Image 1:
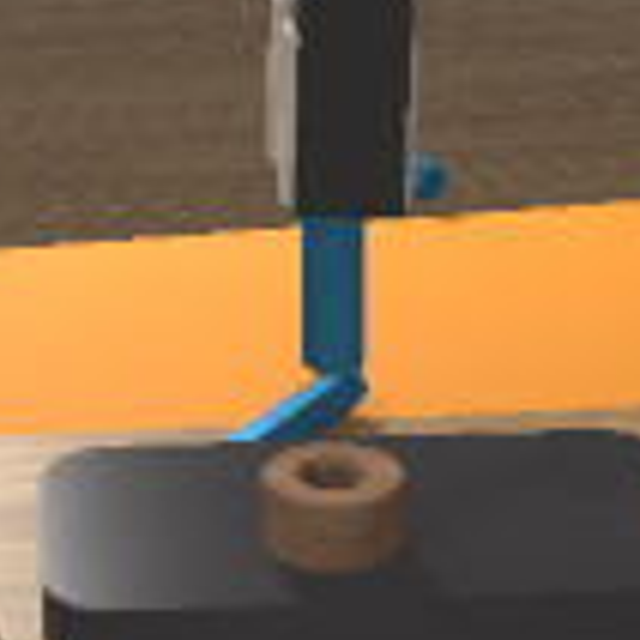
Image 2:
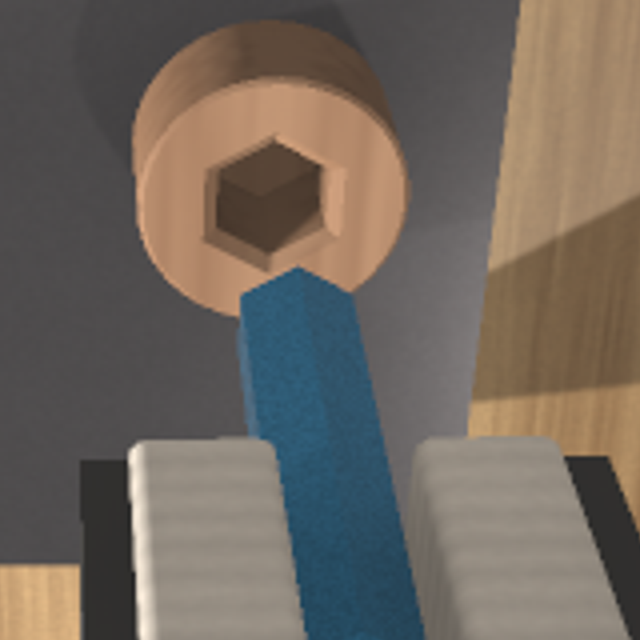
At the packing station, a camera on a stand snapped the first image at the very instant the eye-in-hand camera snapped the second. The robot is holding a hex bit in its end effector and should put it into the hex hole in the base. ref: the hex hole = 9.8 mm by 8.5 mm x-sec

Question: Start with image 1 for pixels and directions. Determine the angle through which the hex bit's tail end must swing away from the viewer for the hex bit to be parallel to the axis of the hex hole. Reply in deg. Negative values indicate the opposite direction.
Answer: -0.4
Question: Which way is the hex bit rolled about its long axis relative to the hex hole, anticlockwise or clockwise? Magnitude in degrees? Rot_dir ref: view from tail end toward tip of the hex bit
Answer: 0.0°
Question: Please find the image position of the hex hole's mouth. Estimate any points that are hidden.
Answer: (333, 472)
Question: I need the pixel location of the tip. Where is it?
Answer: (334, 367)
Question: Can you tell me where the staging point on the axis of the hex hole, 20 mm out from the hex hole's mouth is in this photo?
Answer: (334, 345)
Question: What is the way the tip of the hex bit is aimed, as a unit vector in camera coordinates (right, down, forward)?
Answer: [-0.01, 0.89, 0.47]
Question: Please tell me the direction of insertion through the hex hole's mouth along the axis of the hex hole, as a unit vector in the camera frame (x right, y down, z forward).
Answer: [-0.01, 0.88, 0.47]
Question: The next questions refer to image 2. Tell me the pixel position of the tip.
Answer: (294, 317)
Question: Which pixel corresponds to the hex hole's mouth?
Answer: (273, 205)
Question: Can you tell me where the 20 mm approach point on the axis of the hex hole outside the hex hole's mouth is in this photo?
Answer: (298, 342)
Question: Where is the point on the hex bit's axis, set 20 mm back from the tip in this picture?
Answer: (321, 484)
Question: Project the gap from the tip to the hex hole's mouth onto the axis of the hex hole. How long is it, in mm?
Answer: 16.6 mm
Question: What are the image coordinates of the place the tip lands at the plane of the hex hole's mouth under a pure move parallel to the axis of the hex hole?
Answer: (273, 205)
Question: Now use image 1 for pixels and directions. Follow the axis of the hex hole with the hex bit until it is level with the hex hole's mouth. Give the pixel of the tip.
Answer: (333, 472)
